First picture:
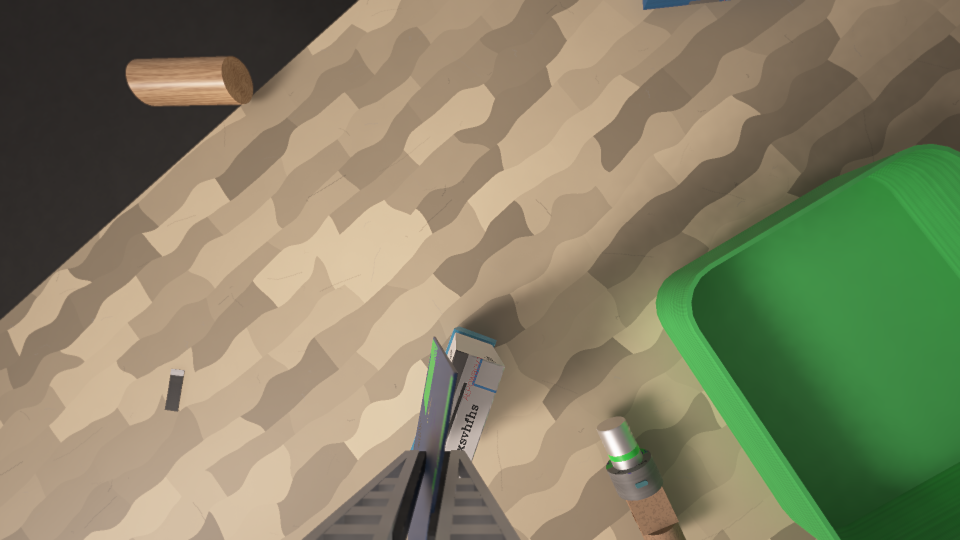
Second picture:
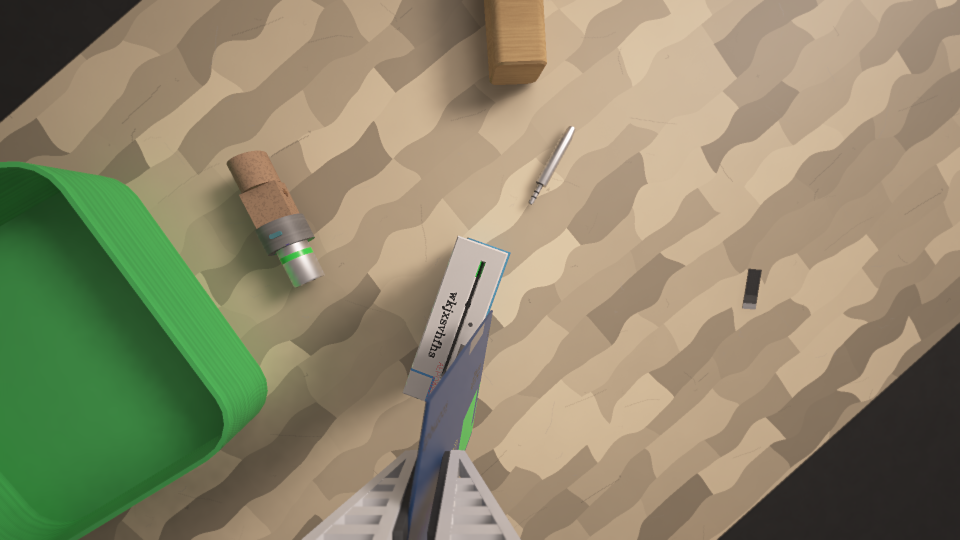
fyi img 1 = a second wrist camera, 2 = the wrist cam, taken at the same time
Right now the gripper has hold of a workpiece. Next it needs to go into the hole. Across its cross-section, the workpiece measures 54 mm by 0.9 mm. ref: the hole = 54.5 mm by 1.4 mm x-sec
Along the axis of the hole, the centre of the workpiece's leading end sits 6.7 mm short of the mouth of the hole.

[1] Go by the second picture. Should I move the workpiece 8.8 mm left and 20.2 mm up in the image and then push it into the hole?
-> Not yet. Swing the workpiece's rear end 6° right and 3° up in the image, pivoting on its tip. Turn it 10° clockwise, as seen from its rear end. Then make that move, and guide it straight in.

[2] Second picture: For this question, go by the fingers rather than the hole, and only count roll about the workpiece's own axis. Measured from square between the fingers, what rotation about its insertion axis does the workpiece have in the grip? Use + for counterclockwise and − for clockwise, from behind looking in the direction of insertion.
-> -10°

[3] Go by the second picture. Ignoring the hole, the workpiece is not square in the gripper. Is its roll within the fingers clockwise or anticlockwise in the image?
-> Clockwise
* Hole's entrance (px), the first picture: (444, 443)
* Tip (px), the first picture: (422, 401)
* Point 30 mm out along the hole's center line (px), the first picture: (442, 479)
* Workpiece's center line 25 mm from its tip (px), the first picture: (424, 419)
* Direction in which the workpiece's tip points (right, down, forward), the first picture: [-0.17, 0.09, 0.98]
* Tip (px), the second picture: (481, 372)
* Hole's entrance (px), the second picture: (461, 321)
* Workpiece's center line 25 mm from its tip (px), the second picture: (469, 398)
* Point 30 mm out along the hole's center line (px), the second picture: (452, 336)
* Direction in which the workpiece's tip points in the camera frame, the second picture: [0.17, -0.09, 0.98]
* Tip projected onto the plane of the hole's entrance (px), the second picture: (482, 367)
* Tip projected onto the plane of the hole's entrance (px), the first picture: (424, 396)
